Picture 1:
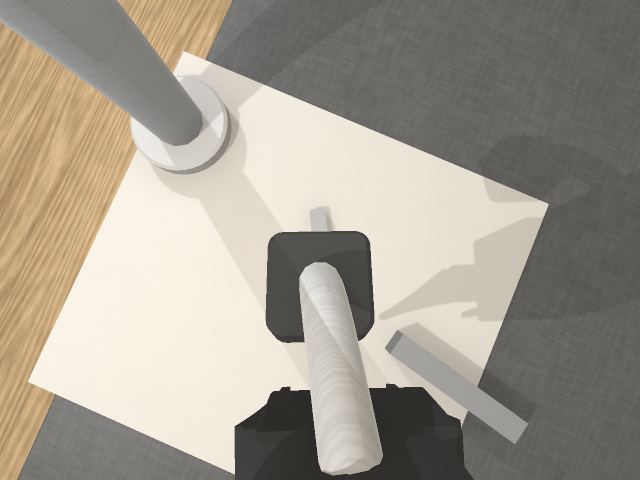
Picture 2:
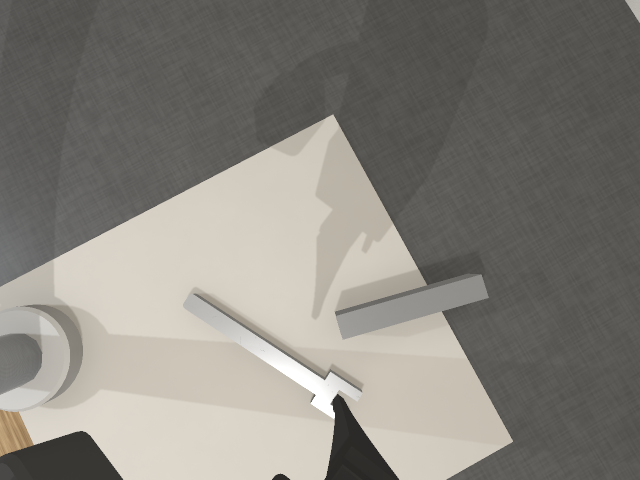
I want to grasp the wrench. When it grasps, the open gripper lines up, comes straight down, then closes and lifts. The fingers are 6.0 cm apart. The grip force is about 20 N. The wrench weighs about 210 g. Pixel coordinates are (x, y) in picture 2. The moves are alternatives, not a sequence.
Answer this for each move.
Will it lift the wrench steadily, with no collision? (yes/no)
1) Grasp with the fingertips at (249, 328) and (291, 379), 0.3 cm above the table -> no
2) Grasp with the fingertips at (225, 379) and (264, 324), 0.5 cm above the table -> yes
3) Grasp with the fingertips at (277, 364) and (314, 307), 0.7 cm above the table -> no
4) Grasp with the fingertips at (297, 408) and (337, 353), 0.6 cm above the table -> yes
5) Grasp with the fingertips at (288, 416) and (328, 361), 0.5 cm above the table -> yes
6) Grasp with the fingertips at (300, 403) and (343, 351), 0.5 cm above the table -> yes
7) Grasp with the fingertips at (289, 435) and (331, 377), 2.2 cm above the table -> no
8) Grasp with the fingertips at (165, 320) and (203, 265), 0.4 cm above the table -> no
